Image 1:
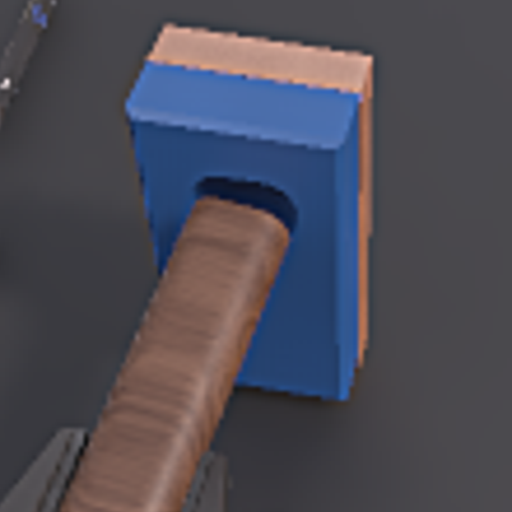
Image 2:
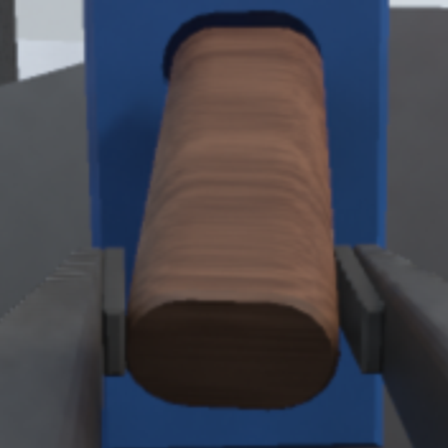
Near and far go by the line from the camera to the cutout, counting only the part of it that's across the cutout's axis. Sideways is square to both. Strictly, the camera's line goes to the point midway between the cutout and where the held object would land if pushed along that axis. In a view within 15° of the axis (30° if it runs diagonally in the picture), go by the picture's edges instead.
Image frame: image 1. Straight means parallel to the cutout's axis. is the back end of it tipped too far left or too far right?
left
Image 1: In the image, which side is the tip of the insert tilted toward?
Right
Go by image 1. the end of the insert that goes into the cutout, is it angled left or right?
right
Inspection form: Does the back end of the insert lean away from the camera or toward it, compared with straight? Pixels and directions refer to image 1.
The back end leans 15° away from the camera.
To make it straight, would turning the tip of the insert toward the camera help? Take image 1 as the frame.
No
